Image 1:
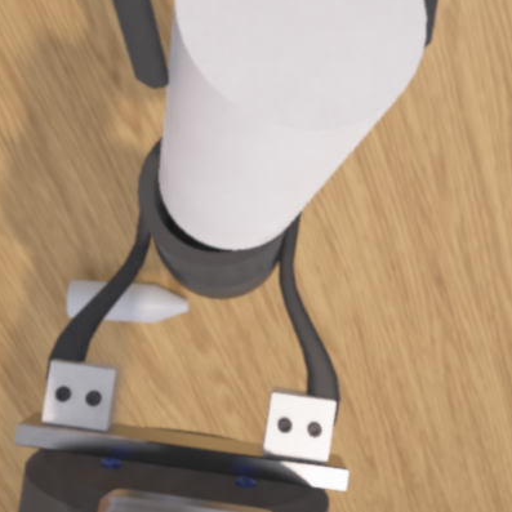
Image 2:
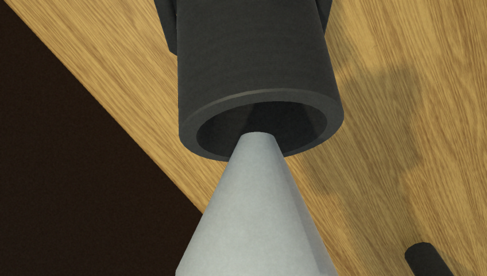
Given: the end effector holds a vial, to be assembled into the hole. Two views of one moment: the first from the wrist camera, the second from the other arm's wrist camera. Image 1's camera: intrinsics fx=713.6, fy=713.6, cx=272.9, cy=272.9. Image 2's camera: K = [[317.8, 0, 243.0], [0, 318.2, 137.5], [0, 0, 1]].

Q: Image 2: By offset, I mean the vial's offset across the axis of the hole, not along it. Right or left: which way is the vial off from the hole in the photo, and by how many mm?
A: Left, 1 mm
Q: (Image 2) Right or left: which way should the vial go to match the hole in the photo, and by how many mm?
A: Right, 1 mm
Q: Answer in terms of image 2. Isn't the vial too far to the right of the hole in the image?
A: No
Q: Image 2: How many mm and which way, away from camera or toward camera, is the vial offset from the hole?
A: 5 mm toward the camera.
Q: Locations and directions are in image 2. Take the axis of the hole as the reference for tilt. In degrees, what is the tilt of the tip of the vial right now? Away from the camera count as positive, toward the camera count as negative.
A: -3°
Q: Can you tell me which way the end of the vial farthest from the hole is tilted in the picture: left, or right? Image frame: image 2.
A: Left
